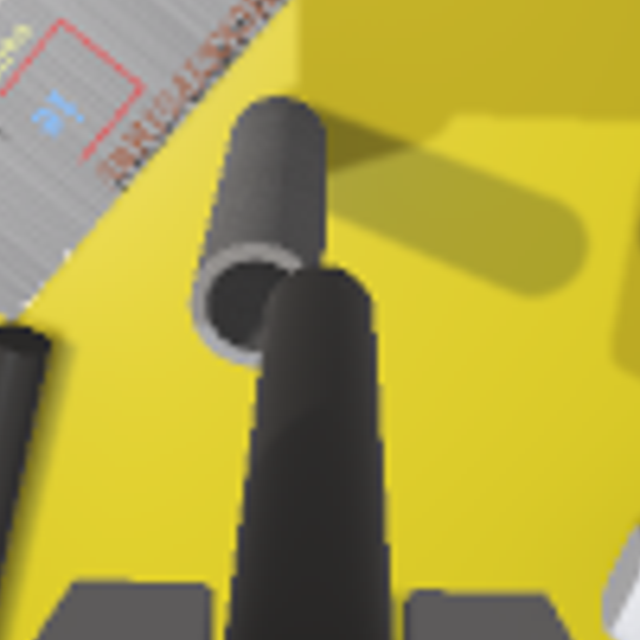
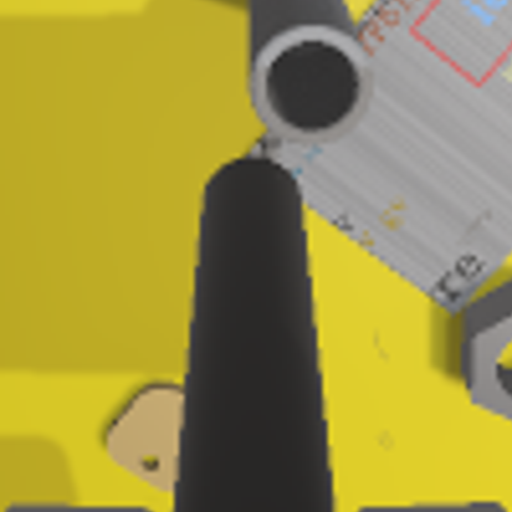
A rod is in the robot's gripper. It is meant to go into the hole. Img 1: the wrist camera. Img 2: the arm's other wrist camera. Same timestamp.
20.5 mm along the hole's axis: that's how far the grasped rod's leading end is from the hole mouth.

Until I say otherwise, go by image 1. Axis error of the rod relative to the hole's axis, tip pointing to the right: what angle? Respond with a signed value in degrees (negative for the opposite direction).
0

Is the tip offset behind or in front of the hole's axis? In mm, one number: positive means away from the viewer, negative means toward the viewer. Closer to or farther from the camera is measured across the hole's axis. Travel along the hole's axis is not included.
-8.1

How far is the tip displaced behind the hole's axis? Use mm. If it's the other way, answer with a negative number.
-8.1

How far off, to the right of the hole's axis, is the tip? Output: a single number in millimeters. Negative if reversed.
7.1
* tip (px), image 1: (320, 315)
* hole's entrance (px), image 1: (256, 307)
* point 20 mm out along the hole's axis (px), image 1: (246, 379)
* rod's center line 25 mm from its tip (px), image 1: (317, 416)
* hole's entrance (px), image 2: (311, 86)
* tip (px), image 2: (252, 203)
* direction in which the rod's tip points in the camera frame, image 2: [0.03, -0.23, 0.97]
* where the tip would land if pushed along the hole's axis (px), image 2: (252, 145)
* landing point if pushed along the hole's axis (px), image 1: (322, 247)

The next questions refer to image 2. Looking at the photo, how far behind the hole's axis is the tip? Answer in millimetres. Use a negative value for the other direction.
7.1
